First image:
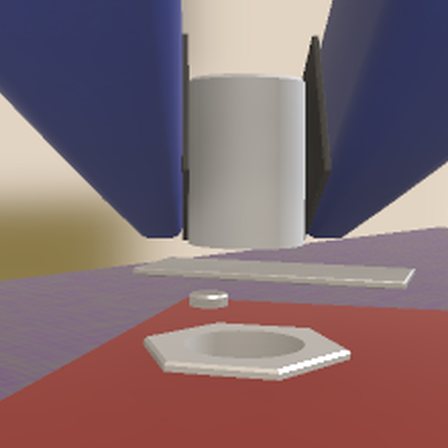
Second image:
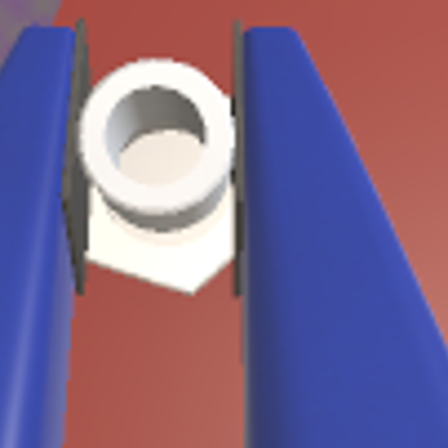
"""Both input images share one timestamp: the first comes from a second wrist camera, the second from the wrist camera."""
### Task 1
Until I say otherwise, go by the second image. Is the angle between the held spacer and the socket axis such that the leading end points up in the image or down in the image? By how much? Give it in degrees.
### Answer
0.0°
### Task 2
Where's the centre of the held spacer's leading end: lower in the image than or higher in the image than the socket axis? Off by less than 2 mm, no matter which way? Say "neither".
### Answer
neither
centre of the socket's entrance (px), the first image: (244, 343)
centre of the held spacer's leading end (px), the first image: (246, 243)
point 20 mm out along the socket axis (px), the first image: (245, 182)
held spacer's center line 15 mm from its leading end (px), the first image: (246, 120)
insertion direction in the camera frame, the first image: [0.00, 0.99, 0.13]
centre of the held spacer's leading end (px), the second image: (163, 164)
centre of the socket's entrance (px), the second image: (166, 181)
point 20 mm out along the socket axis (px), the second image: (159, 157)
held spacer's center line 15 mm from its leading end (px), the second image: (157, 143)
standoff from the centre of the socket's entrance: 13 mm
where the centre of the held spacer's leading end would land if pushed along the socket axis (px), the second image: (167, 179)
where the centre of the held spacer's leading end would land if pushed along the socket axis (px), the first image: (245, 342)
